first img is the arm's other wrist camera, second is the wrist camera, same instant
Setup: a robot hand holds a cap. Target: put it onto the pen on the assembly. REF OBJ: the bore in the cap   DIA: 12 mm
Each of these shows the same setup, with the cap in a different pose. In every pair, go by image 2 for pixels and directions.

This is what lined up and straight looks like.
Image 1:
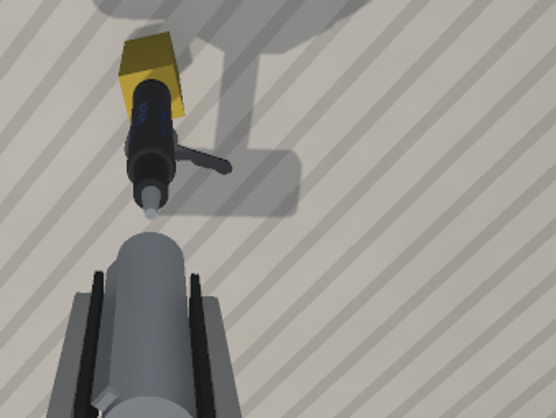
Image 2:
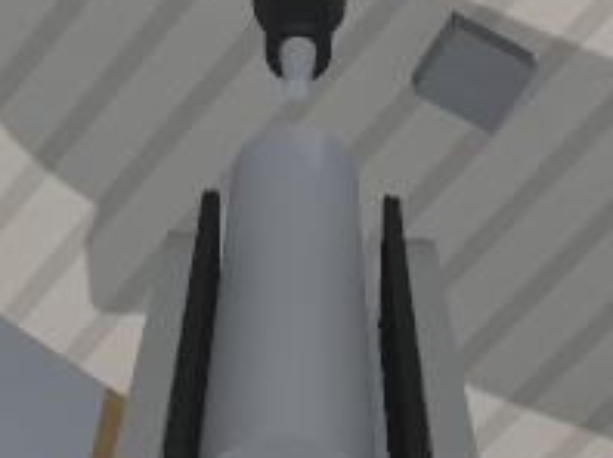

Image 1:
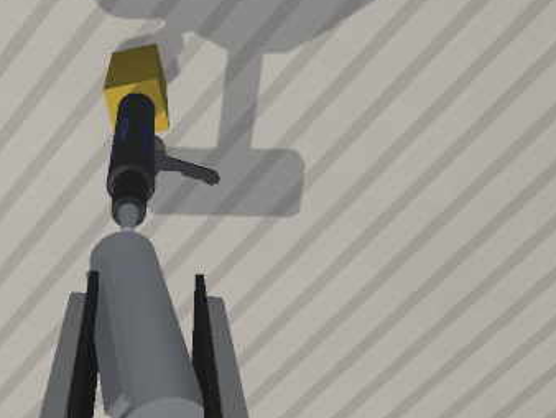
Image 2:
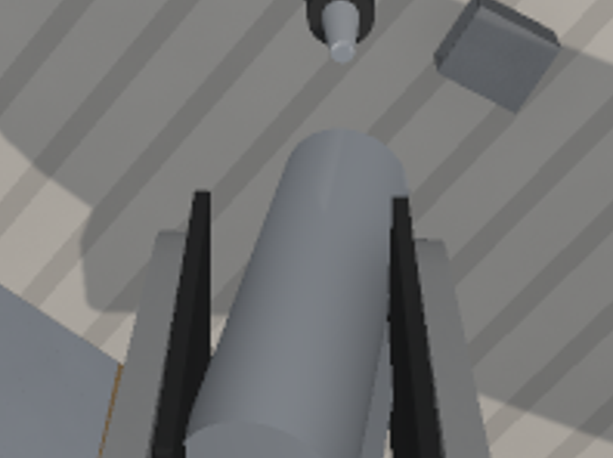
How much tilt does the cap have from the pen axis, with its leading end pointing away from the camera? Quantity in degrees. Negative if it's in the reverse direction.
2
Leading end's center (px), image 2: (346, 184)
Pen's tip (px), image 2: (342, 52)

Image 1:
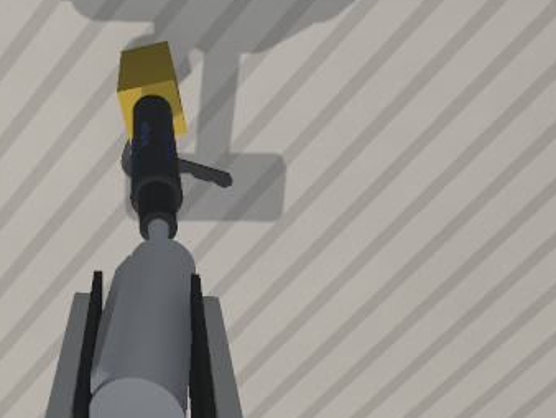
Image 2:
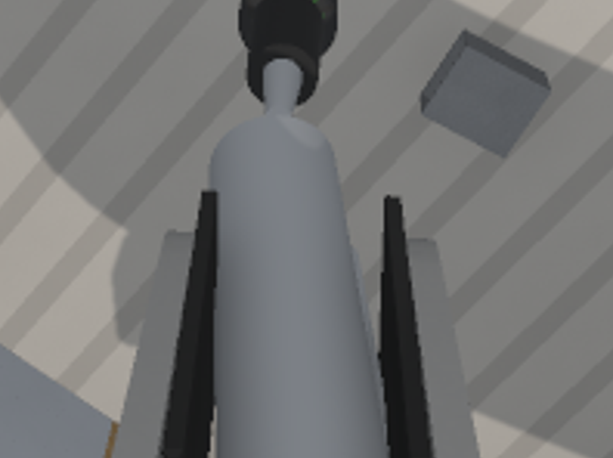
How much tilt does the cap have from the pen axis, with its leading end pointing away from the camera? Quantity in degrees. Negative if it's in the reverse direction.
-5
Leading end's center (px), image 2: (272, 166)
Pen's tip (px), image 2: (278, 117)
